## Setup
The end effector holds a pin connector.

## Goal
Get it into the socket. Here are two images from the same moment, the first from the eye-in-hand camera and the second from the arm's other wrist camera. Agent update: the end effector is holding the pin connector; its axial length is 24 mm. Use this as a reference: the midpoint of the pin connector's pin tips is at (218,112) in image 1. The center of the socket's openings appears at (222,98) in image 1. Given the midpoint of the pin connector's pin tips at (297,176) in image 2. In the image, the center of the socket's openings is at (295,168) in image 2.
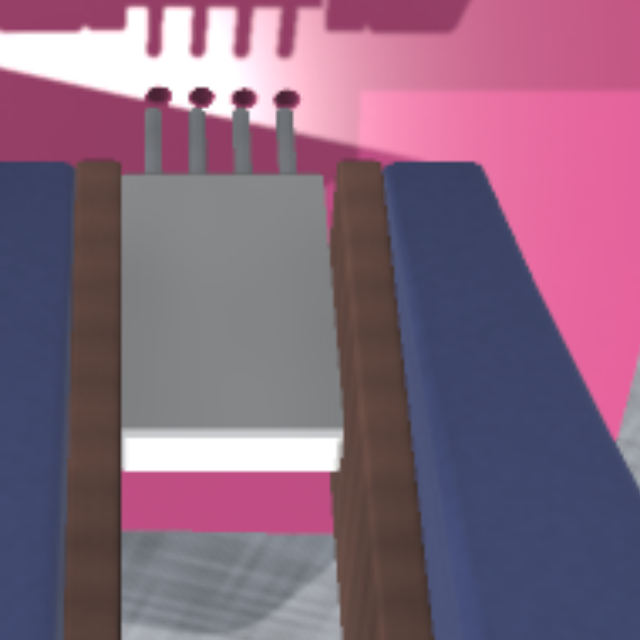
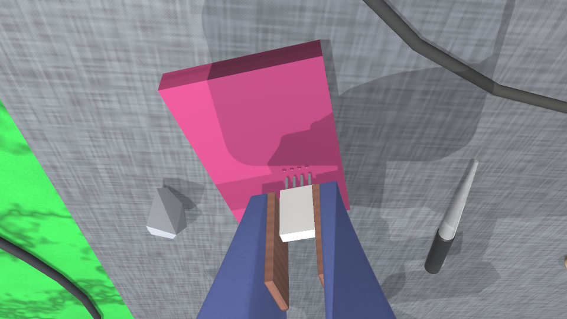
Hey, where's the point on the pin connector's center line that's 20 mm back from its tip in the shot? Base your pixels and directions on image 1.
(229,396)
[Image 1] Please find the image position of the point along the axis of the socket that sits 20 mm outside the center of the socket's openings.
(234,349)
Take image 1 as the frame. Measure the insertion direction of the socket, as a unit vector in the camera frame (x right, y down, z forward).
[0.00, -0.62, 0.78]
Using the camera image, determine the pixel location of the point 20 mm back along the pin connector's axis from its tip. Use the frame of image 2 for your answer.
(299,226)
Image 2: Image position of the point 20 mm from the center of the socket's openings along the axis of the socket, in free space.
(298,220)
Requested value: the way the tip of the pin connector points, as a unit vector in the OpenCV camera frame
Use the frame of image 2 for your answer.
[0.00, -0.69, 0.72]
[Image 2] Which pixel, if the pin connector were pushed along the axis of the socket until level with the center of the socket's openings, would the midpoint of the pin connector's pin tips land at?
(297,170)
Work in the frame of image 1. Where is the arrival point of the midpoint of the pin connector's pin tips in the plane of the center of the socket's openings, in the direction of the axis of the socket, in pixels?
(217,83)
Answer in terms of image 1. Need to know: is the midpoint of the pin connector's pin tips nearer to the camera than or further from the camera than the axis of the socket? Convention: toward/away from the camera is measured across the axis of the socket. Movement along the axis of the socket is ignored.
nearer
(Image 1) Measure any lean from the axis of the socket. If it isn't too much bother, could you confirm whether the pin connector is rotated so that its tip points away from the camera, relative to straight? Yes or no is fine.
No
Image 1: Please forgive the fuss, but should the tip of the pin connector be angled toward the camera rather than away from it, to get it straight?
No
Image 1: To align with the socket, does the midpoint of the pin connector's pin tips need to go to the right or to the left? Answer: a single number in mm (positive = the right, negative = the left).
+0.3
